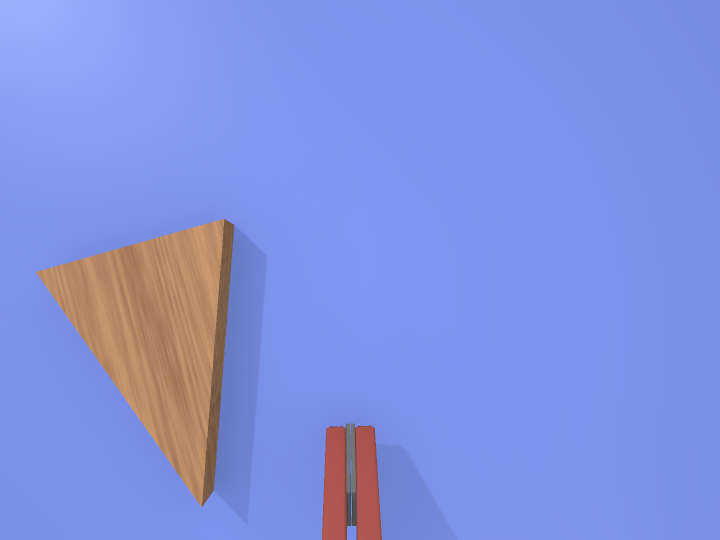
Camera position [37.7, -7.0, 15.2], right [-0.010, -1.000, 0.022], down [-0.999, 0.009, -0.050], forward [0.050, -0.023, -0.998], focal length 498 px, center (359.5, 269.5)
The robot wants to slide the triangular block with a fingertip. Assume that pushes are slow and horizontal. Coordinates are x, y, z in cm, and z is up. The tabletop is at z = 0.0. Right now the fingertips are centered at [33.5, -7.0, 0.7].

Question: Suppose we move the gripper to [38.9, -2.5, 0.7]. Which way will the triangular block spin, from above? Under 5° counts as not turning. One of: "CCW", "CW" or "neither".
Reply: CCW

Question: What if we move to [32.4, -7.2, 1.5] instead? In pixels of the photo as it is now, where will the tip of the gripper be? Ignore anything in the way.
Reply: [358, 492]
